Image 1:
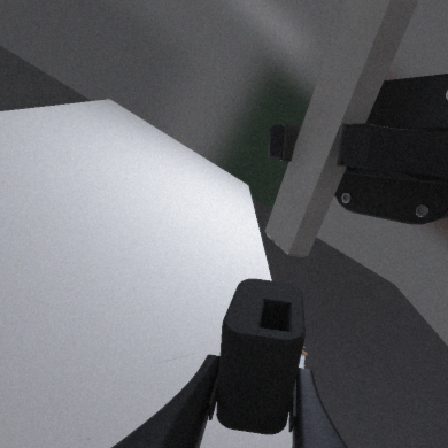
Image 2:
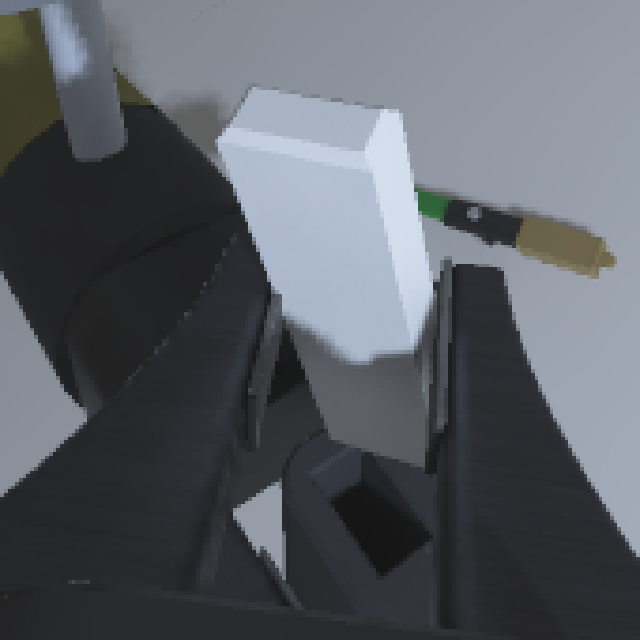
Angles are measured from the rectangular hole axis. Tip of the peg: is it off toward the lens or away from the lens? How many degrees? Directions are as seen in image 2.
Away from the lens, 8°
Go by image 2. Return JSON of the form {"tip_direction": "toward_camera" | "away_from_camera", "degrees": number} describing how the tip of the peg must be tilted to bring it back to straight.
{"tip_direction": "toward_camera", "degrees": 8}
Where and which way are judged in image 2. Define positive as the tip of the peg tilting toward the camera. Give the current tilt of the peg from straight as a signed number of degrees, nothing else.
-8
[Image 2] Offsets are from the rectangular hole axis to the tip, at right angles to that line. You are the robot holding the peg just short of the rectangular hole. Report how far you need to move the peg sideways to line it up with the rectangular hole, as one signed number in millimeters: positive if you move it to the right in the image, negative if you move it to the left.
-3.1 mm
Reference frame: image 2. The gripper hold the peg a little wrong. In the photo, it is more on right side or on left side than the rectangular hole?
Right side
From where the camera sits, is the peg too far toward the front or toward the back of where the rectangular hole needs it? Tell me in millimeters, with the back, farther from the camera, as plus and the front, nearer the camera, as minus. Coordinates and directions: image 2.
-2.7 mm
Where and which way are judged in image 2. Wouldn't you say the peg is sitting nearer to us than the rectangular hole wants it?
Yes
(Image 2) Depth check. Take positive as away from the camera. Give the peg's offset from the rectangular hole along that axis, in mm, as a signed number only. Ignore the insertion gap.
-2.7
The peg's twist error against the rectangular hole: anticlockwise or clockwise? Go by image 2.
The twist error is anticlockwise.
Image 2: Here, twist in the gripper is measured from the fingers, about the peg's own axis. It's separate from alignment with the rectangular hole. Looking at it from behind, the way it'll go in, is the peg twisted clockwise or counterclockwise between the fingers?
clockwise
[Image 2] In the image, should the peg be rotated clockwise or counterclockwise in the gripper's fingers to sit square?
counterclockwise
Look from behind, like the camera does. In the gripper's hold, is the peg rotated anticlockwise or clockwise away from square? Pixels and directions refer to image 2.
It's rotated clockwise by 14 degrees.
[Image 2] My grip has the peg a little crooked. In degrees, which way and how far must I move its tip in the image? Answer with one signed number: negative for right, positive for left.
9°
